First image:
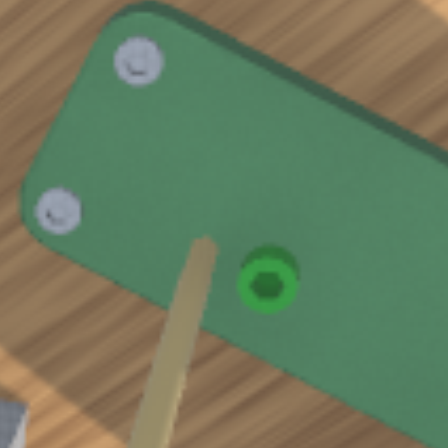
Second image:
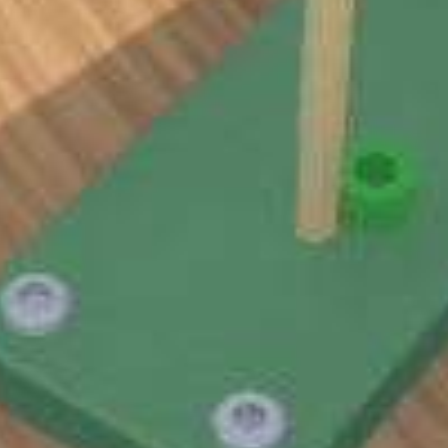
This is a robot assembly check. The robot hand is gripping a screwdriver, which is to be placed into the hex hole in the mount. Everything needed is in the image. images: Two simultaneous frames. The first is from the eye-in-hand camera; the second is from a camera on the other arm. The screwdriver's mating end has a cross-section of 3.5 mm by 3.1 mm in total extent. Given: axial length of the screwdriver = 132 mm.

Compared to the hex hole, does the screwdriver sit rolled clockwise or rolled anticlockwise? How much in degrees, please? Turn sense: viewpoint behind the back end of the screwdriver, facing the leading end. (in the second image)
Hard to tell from this view: probably between 7° anticlockwise and 40° anticlockwise. I'd look again from closer, or from another side.
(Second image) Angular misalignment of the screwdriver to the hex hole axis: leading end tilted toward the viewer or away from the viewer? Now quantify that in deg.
0°
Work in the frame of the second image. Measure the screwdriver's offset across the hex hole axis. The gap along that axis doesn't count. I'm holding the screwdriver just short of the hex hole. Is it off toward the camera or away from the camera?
It's off toward the camera.
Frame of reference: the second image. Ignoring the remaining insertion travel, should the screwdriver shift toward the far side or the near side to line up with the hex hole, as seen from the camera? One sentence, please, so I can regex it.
It should shift toward the far side.
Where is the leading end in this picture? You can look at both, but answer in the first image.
(204, 249)
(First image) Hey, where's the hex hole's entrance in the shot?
(267, 285)
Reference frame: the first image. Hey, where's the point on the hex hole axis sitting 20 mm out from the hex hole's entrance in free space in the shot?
(254, 352)
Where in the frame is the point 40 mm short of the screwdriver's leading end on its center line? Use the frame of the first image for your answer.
(164, 388)
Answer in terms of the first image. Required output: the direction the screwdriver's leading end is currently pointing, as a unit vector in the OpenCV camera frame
[0.20, -0.45, 0.87]
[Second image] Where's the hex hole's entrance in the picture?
(375, 169)
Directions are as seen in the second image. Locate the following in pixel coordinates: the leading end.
(314, 228)
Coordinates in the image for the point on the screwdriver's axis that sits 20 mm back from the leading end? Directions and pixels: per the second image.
(326, 46)
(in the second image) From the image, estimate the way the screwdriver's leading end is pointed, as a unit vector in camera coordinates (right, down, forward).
[-0.02, 0.78, 0.63]
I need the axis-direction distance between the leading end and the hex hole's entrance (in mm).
0.2 mm
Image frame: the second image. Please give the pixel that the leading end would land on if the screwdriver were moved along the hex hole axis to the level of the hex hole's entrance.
(313, 229)
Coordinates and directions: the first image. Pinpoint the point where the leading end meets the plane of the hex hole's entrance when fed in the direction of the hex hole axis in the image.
(204, 248)
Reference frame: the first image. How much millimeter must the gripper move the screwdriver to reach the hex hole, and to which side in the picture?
8.1 mm to the right
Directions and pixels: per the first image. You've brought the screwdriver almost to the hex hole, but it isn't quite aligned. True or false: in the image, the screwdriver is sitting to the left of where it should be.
True
